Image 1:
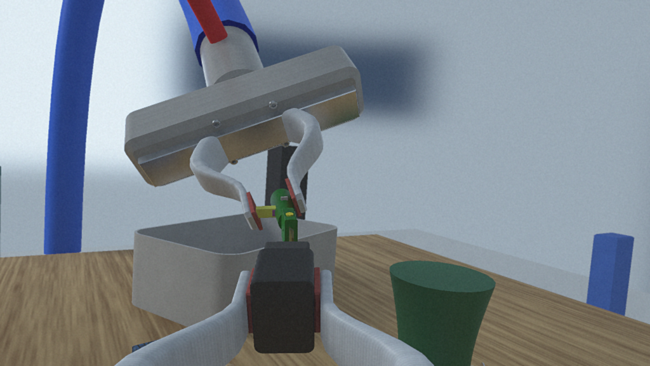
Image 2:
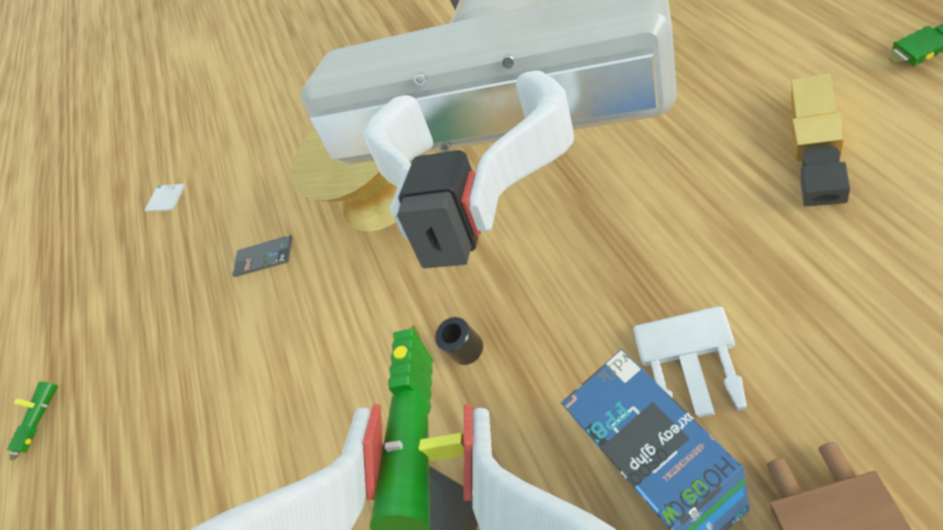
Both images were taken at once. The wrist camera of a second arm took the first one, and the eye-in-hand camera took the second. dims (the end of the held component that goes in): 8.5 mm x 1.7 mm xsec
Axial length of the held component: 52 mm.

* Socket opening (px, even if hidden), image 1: [288, 270]
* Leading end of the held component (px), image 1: [292, 241]
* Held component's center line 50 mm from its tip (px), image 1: [281, 201]
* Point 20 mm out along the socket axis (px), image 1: [291, 243]
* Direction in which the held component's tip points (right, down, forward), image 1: [0.17, 0.29, -0.94]
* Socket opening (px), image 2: [433, 239]
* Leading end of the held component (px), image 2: [415, 329]
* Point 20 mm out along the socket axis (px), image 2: [417, 290]
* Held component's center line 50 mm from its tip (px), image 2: [400, 520]
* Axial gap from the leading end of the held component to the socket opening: 29.9 mm
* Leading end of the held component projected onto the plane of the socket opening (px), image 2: [438, 250]
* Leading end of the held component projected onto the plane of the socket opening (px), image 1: [288, 281]
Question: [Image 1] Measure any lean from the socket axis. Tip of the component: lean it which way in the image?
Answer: Left
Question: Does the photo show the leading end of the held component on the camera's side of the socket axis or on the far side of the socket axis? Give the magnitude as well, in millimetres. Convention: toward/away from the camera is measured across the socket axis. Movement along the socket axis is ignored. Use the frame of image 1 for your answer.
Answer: Far side, 4.5 mm
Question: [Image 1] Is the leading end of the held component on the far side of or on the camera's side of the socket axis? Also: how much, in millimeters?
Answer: Far side, 4.5 mm
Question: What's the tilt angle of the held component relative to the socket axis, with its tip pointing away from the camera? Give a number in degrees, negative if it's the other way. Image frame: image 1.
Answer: -3.7
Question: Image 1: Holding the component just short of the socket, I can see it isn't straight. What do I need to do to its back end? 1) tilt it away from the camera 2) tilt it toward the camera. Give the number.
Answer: 2
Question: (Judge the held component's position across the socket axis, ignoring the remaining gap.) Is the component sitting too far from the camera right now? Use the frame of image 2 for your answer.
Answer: Yes
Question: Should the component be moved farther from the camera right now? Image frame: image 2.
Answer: No
